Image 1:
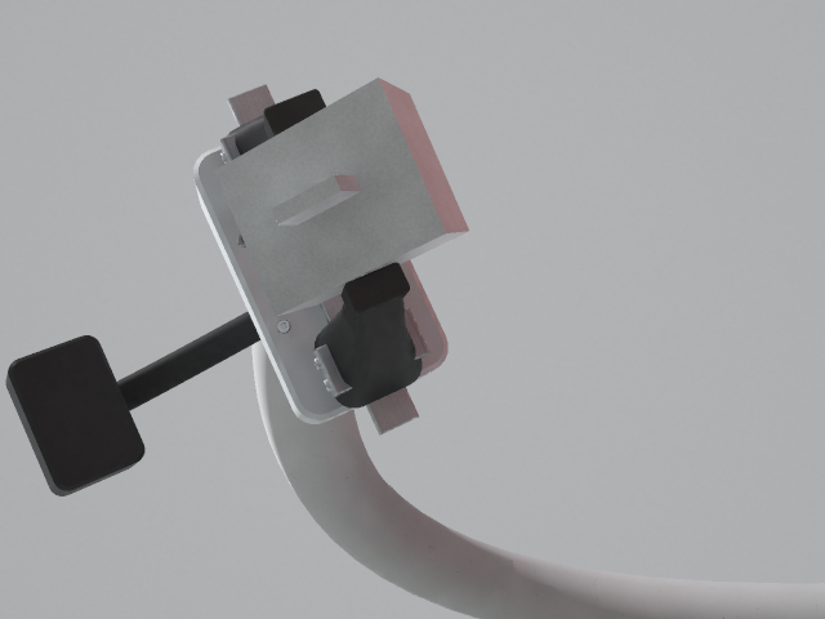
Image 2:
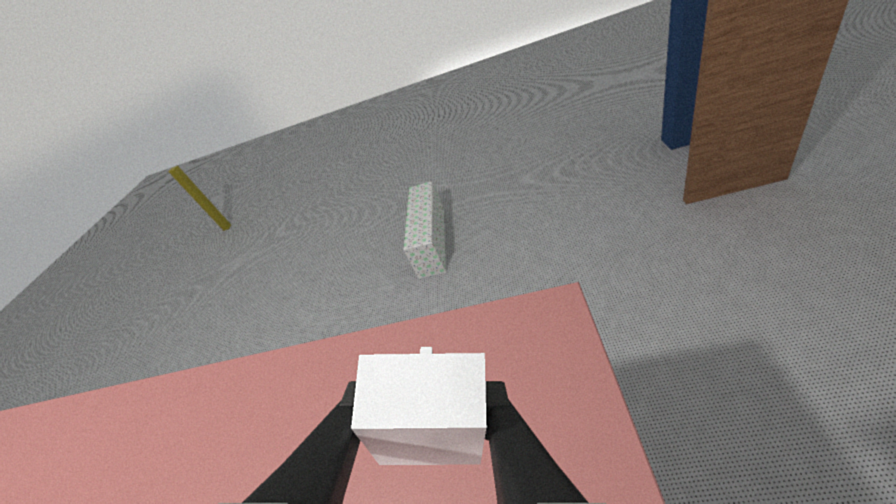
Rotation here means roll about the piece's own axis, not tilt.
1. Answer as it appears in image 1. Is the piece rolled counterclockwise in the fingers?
No
